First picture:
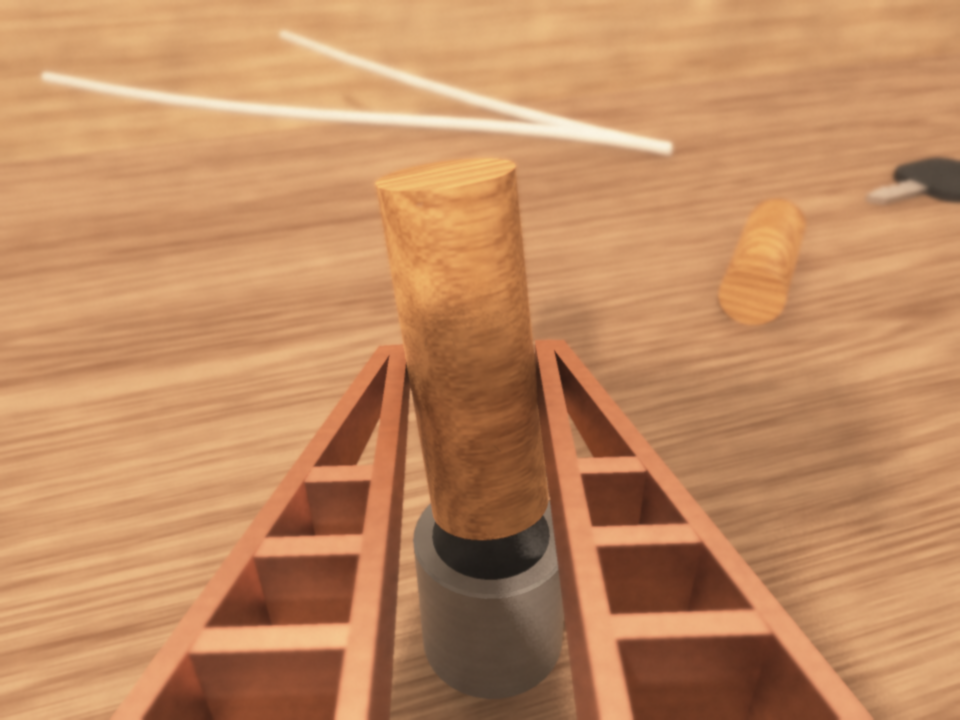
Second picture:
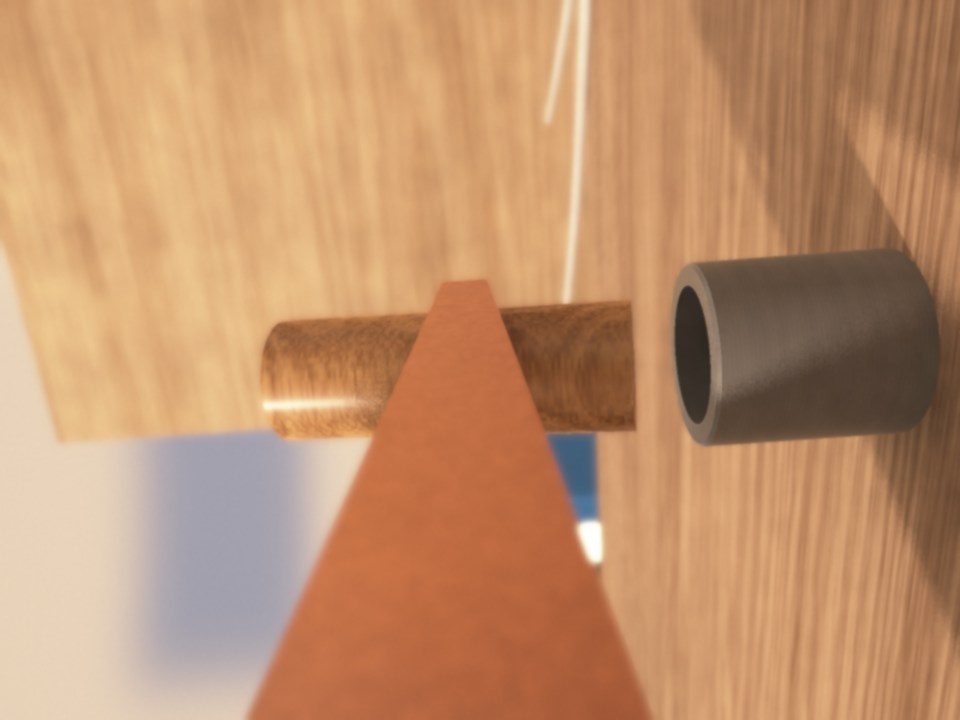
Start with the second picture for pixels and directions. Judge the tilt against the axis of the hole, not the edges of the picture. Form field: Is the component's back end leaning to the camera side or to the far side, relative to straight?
The back end leans 12° to the far side.
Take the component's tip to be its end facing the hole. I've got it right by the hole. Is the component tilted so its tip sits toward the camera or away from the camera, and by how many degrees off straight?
Tip toward the camera, 12°
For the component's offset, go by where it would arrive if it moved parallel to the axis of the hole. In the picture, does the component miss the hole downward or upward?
It misses downward in the picture.
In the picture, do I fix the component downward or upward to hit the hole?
Fix it upward in the picture.
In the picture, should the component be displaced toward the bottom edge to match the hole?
No
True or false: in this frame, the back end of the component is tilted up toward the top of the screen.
True
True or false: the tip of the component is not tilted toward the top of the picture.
True
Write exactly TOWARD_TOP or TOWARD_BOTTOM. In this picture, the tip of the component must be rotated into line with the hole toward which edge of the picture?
TOWARD_TOP
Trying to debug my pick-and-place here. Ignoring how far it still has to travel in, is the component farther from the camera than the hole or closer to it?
Closer
